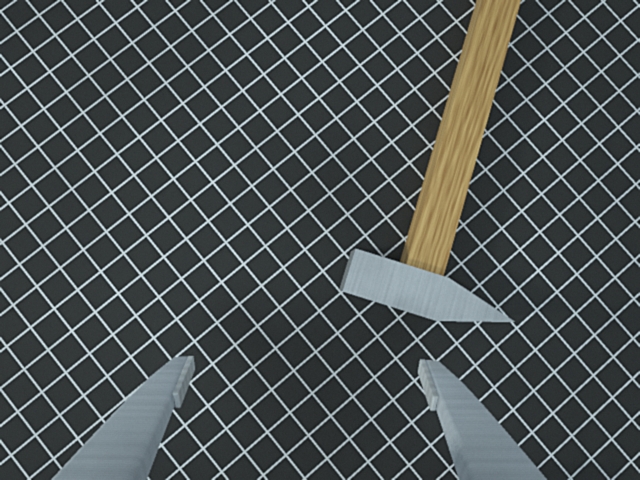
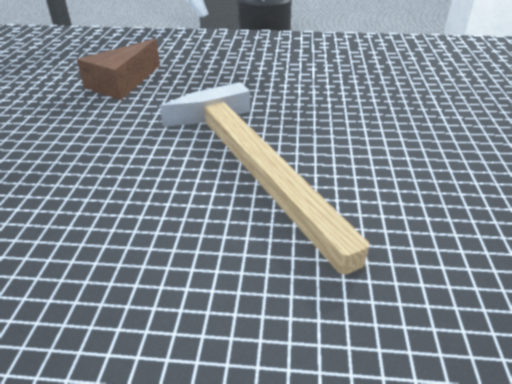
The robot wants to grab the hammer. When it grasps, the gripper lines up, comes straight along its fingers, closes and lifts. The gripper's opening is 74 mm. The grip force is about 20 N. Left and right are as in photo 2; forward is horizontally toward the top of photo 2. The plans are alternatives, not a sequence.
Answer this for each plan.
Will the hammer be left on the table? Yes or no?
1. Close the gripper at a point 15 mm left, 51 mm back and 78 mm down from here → Yes
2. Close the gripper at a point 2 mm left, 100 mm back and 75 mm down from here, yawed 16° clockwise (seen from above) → No
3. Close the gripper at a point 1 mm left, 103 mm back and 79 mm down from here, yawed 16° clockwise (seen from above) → No
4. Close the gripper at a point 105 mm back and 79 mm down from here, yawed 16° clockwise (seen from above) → No
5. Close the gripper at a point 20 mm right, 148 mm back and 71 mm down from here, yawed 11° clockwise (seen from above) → Yes
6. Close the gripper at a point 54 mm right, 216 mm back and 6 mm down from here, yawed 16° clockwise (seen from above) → Yes
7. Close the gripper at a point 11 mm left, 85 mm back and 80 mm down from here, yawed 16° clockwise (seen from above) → No
